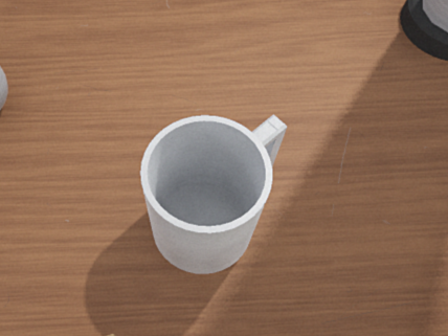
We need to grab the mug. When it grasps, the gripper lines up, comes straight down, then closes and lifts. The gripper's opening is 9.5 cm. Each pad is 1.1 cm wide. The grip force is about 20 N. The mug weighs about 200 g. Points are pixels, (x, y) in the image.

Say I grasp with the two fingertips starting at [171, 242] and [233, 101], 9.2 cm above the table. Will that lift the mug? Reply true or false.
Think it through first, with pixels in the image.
Way in: clear.
Between the pads: nothing. They close 0.4 cm short of it.
Answer: false
